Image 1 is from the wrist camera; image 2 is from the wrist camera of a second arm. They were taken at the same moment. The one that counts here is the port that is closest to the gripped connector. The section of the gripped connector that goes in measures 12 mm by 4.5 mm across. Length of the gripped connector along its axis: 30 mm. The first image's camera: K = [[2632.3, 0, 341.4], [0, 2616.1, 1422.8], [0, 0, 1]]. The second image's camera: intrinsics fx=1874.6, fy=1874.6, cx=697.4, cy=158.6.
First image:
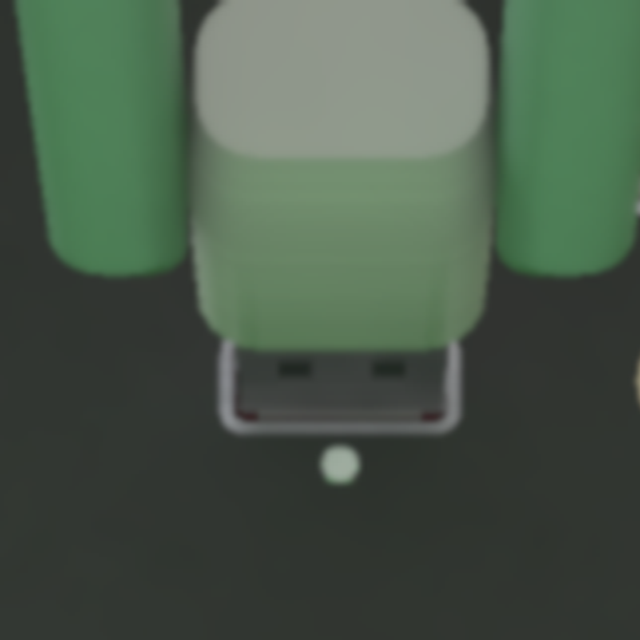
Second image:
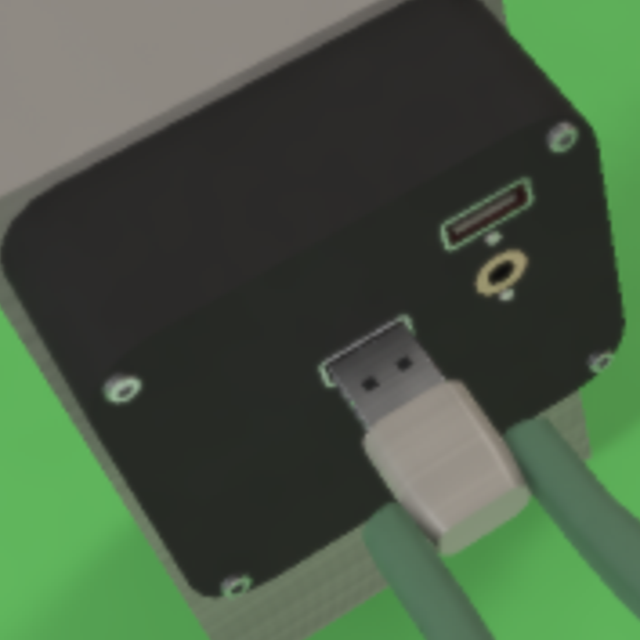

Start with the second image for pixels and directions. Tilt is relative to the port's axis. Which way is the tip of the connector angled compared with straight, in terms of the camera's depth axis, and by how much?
Toward the camera, 4°
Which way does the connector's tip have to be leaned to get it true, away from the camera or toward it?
Away
